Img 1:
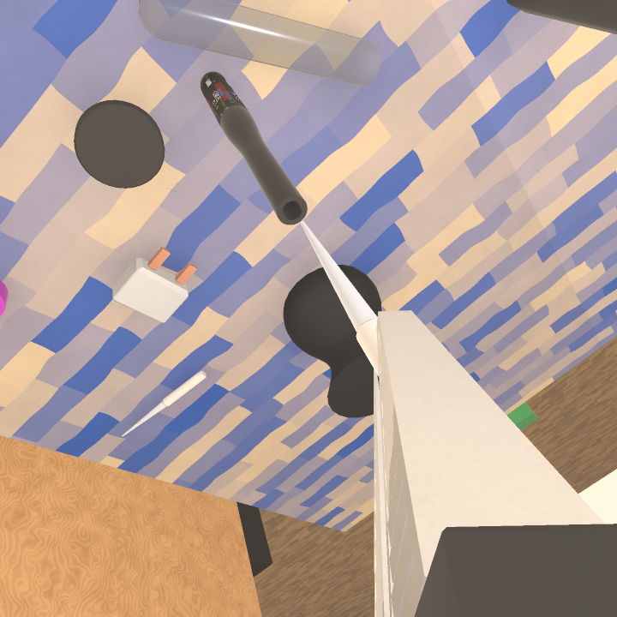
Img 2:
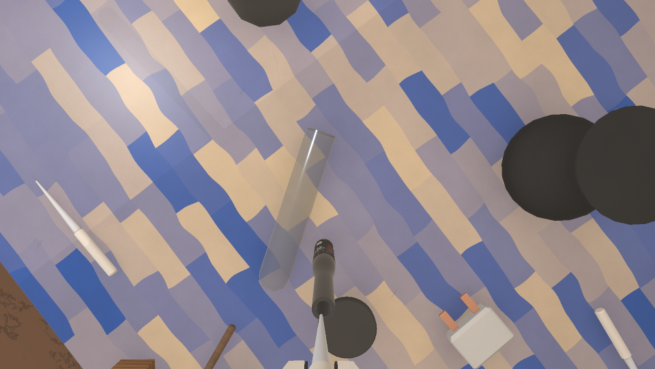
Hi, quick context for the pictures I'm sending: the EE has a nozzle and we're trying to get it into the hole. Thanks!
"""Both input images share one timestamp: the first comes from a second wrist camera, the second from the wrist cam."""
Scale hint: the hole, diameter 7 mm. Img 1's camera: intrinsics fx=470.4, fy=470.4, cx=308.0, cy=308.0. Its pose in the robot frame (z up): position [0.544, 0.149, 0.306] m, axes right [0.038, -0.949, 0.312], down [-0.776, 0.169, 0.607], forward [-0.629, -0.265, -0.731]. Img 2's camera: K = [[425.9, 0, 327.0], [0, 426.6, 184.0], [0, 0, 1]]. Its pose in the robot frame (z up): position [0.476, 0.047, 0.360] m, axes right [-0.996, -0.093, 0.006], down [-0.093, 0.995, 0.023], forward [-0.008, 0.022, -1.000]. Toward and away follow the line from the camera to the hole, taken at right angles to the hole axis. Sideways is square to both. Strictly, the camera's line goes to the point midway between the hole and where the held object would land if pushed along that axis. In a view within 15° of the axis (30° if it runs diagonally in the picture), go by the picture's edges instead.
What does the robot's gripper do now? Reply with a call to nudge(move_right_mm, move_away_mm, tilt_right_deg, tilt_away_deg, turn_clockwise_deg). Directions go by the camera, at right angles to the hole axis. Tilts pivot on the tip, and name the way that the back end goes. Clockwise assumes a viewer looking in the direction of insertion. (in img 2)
nudge(0.9, 0.3, 0, 0, 0)
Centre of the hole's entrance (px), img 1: x=292, y=210
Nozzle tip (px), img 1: x=302, y=222
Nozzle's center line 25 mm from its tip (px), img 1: x=330, y=266
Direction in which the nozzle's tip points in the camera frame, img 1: [-0.31, -0.61, 0.73]
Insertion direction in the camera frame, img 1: [-0.31, -0.61, 0.73]
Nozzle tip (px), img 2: x=321, y=315
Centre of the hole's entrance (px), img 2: x=323, y=308
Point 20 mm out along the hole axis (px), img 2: x=323, y=324
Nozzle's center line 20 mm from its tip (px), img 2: x=321, y=332
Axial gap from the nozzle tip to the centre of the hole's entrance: 10 mm
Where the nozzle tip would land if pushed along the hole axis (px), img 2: x=321, y=307
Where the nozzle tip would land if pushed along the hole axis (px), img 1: x=293, y=208

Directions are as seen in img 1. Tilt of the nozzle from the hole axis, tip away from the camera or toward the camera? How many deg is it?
0°

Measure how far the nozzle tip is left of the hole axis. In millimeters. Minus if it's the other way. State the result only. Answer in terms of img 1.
-1
